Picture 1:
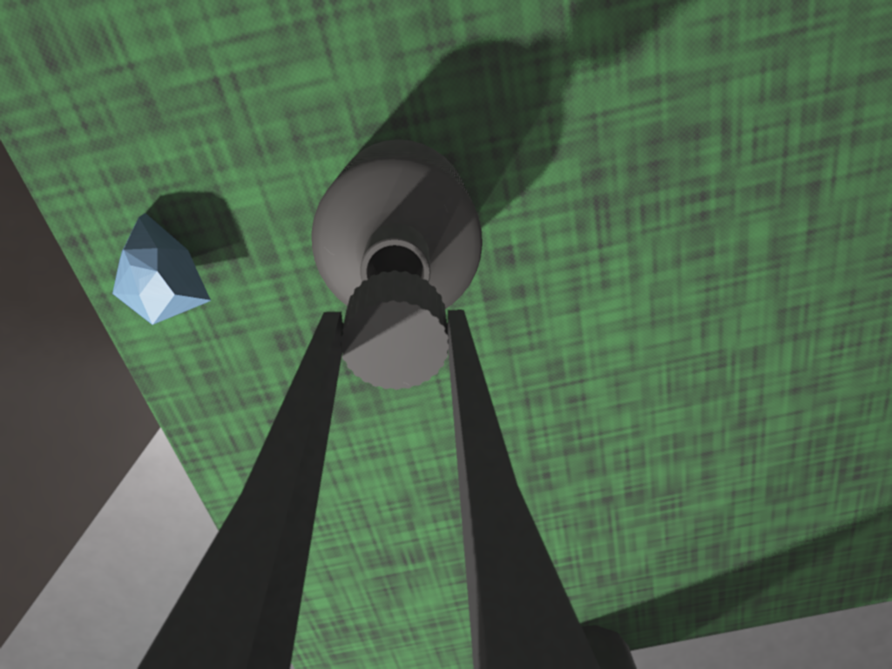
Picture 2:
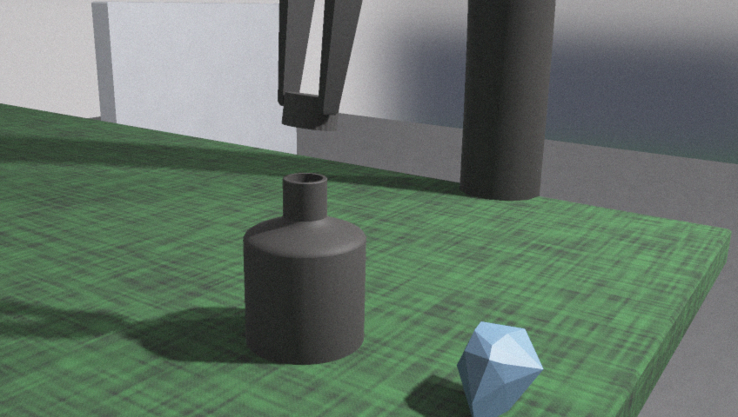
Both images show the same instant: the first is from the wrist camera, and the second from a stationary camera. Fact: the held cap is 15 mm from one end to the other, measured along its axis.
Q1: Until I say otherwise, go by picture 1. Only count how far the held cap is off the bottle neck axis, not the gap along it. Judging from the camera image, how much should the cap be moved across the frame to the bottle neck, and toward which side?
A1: 1.3 mm toward the left

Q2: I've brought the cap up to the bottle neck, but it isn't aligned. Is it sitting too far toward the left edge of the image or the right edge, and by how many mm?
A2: The right edge, 1.3 mm

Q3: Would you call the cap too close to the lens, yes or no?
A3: No

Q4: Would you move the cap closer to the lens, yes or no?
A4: Yes

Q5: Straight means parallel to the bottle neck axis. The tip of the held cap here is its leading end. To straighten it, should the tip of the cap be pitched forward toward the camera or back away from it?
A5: The tip should be pitched back away from the camera.

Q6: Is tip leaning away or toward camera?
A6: toward
